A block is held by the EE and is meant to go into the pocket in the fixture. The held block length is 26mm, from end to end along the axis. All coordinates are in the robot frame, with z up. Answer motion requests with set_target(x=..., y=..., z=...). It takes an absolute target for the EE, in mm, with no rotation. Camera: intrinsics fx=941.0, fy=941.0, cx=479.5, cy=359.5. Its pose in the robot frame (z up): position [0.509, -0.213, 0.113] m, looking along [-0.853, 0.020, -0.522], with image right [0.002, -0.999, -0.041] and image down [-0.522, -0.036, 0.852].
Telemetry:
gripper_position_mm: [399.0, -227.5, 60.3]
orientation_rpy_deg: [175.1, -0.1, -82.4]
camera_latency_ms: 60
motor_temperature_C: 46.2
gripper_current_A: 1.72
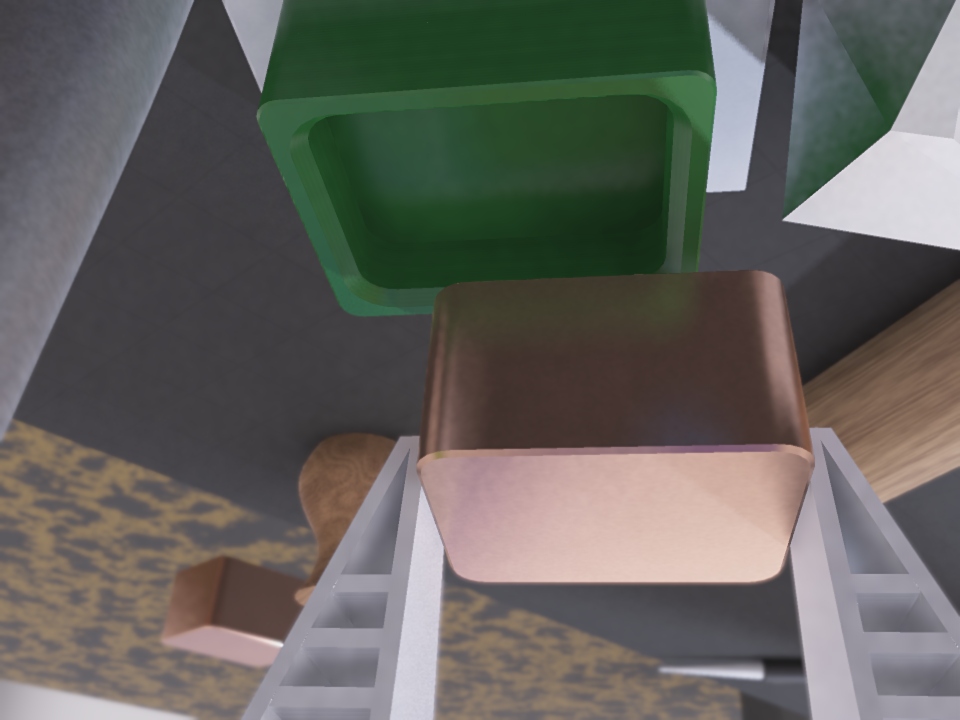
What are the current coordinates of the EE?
[399.0, -227.5, 60.3]
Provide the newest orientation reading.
[175.1, -0.1, -82.4]
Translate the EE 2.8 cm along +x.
set_target(x=427.0, y=-227.5, z=60.3)
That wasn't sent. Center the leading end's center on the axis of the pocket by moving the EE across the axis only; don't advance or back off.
set_target(x=414.0, y=-211.6, z=60.3)
